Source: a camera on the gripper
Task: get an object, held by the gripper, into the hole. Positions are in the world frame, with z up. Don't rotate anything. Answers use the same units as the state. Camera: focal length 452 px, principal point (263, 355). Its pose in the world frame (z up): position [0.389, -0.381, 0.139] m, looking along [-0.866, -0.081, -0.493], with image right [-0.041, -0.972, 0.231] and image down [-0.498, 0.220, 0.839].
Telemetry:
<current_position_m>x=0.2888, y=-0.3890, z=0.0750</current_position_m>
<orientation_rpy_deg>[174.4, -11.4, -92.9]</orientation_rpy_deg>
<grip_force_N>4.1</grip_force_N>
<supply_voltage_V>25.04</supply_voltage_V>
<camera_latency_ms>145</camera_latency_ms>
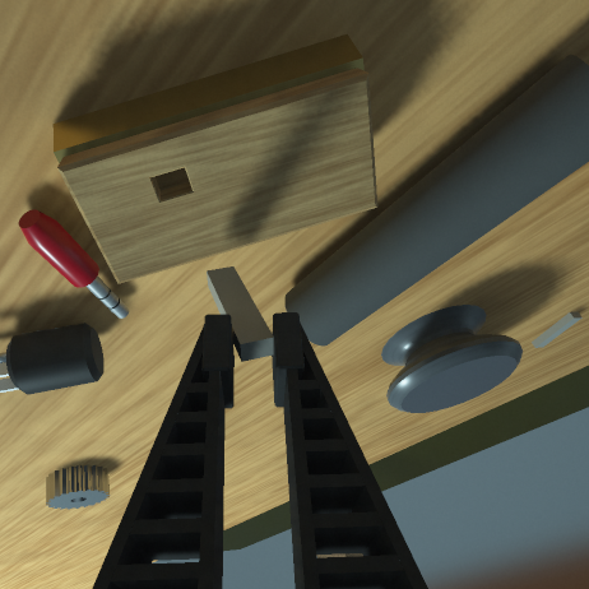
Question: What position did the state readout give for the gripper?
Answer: x=0.2888, y=-0.3890, z=0.0750
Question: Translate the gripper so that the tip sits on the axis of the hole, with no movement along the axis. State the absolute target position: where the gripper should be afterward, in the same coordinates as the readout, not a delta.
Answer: x=0.3151, y=-0.3807, z=0.0650
